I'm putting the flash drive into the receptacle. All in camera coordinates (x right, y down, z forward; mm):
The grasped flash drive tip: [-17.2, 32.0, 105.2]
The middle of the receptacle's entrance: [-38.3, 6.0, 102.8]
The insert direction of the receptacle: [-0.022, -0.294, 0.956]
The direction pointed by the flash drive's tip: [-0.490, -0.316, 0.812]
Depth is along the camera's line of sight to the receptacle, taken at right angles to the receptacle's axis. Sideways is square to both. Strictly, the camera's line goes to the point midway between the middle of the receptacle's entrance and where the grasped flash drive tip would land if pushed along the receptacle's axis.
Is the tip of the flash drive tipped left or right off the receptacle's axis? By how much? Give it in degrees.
Left, 26°

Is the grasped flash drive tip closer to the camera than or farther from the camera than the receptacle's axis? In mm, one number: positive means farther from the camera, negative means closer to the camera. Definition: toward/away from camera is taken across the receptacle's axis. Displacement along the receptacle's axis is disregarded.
13

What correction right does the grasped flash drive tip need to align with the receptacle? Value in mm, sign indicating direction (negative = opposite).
-31
